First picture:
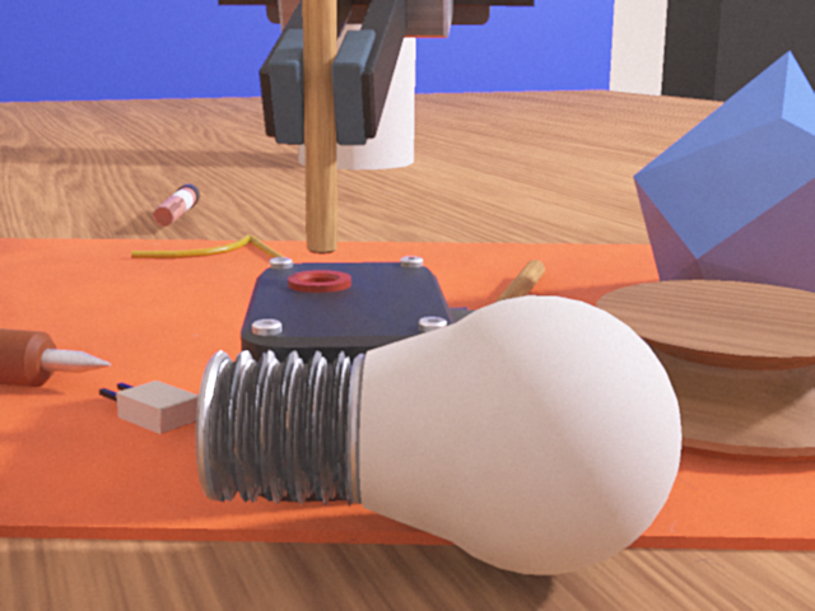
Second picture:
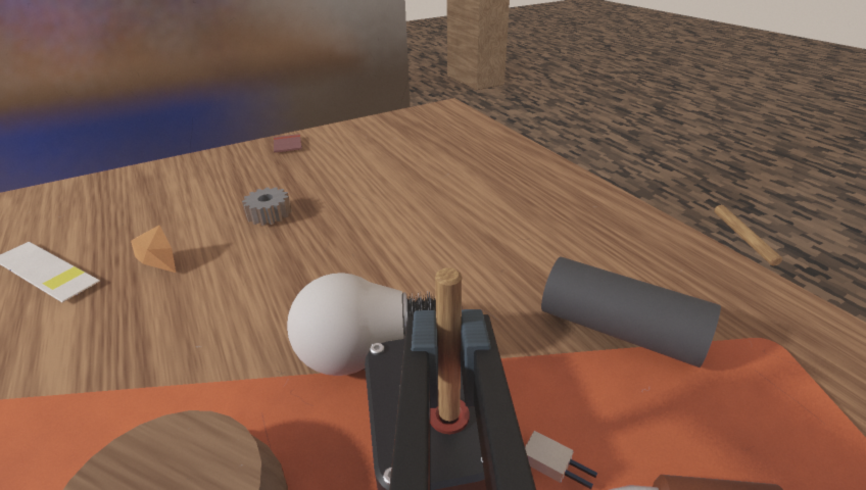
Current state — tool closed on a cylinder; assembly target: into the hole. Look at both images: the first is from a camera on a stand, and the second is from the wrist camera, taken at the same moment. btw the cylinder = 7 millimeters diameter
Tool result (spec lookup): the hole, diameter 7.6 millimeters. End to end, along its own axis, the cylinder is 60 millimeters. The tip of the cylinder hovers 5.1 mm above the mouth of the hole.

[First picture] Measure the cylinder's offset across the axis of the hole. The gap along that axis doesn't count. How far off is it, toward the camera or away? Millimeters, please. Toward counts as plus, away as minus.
-3.5 mm
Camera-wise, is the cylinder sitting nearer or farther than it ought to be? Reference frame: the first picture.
farther
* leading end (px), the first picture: (321, 251)
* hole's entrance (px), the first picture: (319, 277)
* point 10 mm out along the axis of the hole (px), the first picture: (318, 233)
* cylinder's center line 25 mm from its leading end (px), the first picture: (320, 138)
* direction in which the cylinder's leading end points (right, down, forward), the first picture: [-0.01, 0.97, 0.25]
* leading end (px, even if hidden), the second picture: (449, 413)
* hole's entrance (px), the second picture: (449, 413)
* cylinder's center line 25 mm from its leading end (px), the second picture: (449, 363)
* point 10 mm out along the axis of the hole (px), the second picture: (449, 394)
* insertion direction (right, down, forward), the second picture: [0.02, 0.82, 0.58]
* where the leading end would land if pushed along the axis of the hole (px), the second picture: (449, 422)
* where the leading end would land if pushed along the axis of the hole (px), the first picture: (322, 273)
